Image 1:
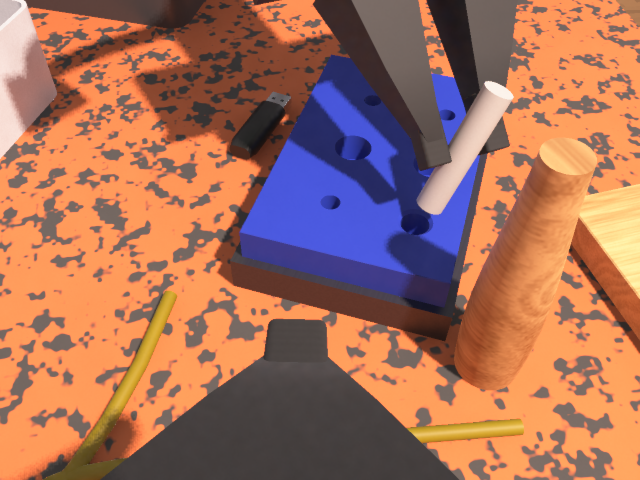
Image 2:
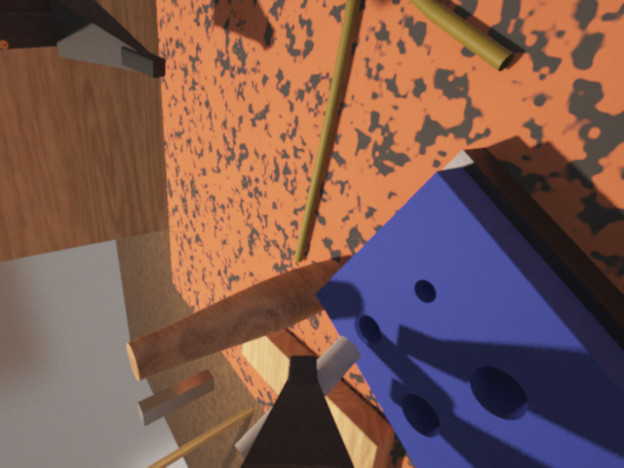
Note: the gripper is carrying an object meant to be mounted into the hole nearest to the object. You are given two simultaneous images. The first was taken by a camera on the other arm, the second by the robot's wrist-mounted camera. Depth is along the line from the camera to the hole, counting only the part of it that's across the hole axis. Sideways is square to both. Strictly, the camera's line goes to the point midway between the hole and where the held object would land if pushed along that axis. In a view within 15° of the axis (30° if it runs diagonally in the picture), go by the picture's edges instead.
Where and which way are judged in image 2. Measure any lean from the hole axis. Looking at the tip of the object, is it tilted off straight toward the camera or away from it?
Toward

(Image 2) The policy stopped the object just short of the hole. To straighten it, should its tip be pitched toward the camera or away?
Its tip should be pitched away from the camera.

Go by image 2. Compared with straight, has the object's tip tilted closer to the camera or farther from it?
Closer to the camera.

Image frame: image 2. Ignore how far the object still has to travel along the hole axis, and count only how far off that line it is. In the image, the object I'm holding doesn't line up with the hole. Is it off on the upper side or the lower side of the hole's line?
lower

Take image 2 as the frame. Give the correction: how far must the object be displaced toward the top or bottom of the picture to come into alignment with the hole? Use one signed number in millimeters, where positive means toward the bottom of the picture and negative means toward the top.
-2 mm

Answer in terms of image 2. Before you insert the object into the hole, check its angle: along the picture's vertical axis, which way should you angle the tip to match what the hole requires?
Down

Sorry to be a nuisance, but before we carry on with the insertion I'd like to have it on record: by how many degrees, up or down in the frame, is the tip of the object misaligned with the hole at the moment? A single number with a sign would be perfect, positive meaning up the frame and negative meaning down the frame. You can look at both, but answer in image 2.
+15°

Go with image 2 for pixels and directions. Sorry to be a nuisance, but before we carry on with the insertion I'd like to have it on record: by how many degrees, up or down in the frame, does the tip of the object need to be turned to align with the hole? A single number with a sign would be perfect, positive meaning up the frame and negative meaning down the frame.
-15°

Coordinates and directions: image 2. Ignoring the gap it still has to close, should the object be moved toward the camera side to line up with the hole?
Yes

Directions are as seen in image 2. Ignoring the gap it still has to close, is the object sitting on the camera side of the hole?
No

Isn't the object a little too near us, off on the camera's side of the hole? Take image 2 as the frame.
No
